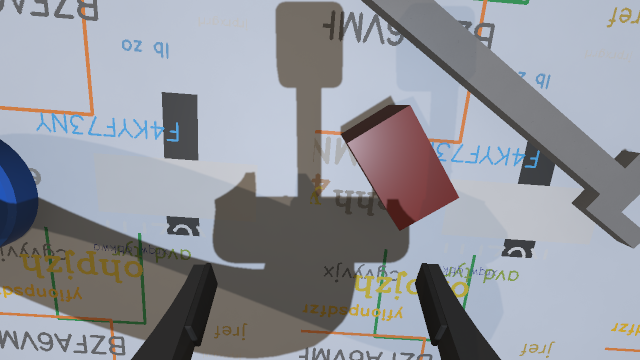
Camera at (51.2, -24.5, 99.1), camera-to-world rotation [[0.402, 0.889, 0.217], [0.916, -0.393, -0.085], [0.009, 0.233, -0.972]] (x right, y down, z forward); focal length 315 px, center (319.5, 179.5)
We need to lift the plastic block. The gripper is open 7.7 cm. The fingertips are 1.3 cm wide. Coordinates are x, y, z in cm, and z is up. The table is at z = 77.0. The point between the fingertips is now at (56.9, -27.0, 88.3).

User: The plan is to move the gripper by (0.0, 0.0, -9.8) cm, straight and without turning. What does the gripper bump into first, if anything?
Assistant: The plastic block

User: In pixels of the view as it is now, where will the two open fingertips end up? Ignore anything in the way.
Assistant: (260, 198) and (373, 198)

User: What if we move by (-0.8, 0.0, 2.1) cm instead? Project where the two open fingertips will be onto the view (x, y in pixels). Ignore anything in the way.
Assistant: (181, 287) and (429, 286)
